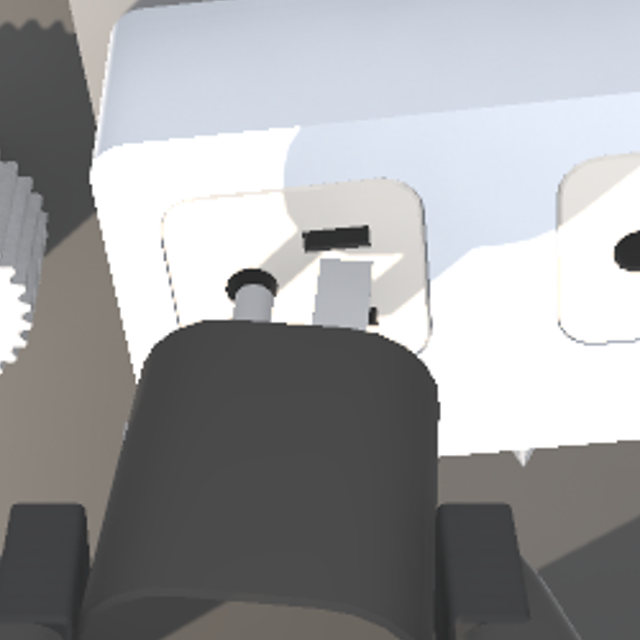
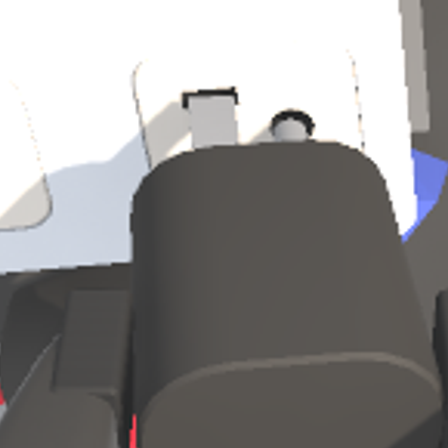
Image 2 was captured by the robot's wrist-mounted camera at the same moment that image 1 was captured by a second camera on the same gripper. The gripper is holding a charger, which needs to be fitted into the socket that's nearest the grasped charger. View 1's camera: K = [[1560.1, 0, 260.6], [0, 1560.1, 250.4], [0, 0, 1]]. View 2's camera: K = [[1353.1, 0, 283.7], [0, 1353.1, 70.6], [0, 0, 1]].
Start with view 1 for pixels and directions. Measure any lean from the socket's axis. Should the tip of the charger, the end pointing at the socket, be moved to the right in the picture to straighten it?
No
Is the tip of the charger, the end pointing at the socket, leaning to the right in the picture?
Yes
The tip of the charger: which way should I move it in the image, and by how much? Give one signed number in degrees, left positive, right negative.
6.6°
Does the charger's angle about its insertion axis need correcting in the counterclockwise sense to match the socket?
Yes.
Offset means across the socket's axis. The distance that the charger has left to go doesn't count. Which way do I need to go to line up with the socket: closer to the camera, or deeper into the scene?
Closer to the camera.
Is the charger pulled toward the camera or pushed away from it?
pushed
